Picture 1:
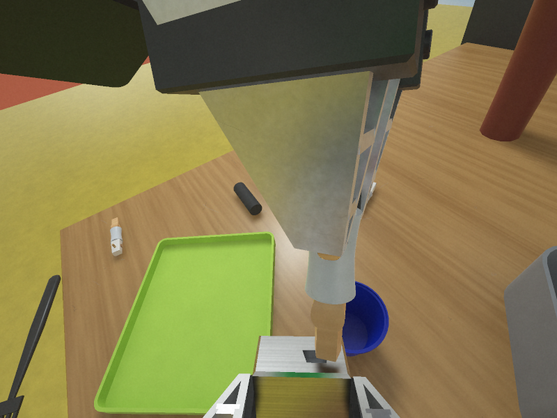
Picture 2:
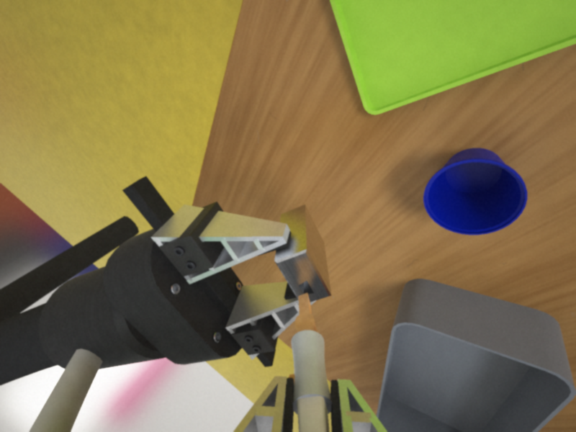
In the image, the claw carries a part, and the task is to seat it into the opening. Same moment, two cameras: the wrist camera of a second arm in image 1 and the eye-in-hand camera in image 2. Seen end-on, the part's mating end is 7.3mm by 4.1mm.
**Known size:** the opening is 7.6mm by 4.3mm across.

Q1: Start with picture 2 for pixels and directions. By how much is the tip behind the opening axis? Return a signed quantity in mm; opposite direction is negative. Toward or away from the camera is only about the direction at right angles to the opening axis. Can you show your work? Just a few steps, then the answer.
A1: Picture 2: tip at (304, 299), opening at (305, 288)
Picture 1: tip at (326, 354), opening at (315, 356)
Let g be the gap along the axis, d the offset away from picture 2's camera, and s the offset to the right in picture 2
s ≈ -0.7 mm
In picture 2 it looks 4.5 mm out along the axis: 0.68 g + 0.74 d = 4.5
In picture 1 it looks 0.7 mm out along the axis: 0.67 g - 0.24 d + 0.7 s = 0.7
Solving: g = 3.0 mm, d = 3.3 mm
Final answer: 3.3
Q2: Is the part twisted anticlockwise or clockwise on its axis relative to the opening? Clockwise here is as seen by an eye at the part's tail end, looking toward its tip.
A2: Clockwise
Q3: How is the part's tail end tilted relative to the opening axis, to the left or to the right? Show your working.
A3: Tip at (304, 299)
30 mm back along its center line: (309, 368)
If it were straight, that would be at (305, 368)
The difference has a component of 4.2 px to the right
At about 3.14 px/mm, that's 4.2 / 3.14 = 1.3 mm
Its tail end leans asin(1.3 / 30) = 2° that way, so its tip points to the left
Final answer: Right
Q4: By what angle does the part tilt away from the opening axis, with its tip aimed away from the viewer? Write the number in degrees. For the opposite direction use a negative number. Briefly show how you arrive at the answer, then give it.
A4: If it were straight, the part would be seen about 45° from end-on
It's seen about 45° from end-on
Its tail end leans 45 - 45 = 0°
Final answer: 0
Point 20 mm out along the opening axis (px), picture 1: (316, 297)
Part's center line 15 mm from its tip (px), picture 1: (328, 307)
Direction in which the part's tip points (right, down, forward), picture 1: [0.02, 0.96, 0.29]
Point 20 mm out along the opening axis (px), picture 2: (306, 327)
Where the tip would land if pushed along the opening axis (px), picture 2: (304, 294)
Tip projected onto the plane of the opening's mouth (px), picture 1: (326, 362)
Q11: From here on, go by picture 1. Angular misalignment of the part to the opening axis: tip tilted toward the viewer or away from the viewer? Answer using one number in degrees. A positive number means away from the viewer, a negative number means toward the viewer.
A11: -2
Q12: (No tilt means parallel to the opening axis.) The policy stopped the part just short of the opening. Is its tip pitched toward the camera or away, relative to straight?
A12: Its tip is pitched toward the camera.
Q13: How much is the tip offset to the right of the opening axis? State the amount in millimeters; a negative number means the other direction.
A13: 3.0
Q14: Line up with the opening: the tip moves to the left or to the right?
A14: Left
